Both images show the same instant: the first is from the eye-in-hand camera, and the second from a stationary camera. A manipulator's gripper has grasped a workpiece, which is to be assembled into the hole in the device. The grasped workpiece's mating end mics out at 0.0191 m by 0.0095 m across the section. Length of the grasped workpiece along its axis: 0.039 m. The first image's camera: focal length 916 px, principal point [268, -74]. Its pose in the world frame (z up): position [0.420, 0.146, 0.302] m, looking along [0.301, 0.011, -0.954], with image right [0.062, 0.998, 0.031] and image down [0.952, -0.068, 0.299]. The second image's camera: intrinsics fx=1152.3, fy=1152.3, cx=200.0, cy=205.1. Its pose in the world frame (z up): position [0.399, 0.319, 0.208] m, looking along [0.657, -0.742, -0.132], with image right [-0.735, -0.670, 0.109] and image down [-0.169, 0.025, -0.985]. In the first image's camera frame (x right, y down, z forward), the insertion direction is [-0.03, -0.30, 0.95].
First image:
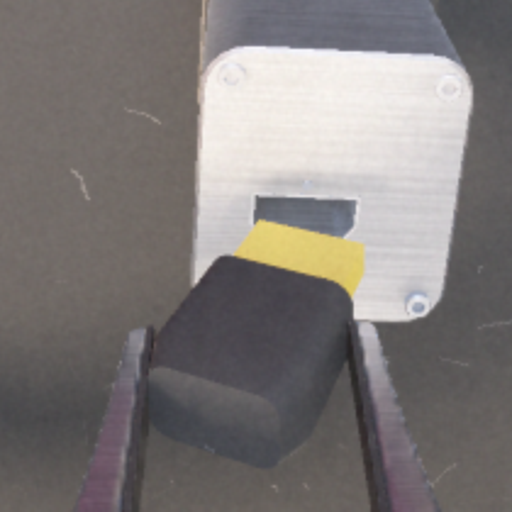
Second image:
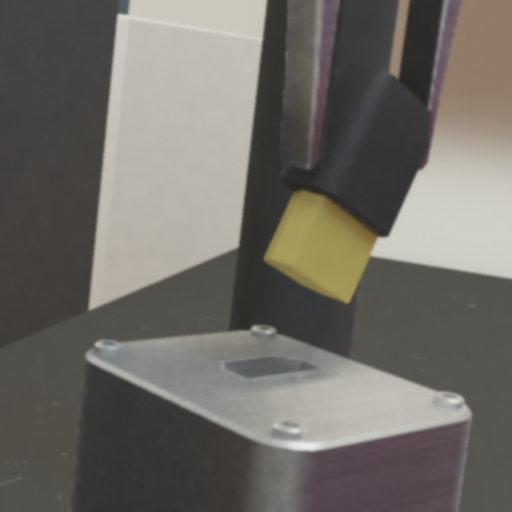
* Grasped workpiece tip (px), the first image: [311, 255]
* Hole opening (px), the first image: [304, 219]
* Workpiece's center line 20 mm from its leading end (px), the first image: [266, 327]
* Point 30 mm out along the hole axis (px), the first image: [316, 332]
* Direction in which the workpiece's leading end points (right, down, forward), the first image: [0.38, -0.23, 0.90]
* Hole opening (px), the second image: [268, 366]
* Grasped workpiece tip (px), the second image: [302, 279]
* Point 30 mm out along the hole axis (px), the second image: [287, 208]
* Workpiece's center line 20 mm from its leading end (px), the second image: [346, 181]
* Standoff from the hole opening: 17.9 mm
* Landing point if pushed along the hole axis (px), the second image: [290, 374]
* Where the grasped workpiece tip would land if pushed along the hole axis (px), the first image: [304, 195]

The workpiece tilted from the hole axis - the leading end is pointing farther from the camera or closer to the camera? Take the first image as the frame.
Farther

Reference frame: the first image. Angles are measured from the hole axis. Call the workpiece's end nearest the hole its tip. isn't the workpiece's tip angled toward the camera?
no

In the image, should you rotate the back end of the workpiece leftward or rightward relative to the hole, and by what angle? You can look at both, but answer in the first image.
Rightward, 24°

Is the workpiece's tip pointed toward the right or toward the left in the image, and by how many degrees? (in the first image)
Toward the right, 24°

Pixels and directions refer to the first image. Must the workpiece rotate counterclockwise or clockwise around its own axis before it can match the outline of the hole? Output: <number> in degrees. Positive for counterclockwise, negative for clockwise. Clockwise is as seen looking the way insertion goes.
-5

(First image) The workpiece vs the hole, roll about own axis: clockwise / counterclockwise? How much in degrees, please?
5° counterclockwise

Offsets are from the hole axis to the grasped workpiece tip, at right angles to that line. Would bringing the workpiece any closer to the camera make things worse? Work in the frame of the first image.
Yes

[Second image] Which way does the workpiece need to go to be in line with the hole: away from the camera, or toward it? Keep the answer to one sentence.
It needs to go away from the camera.
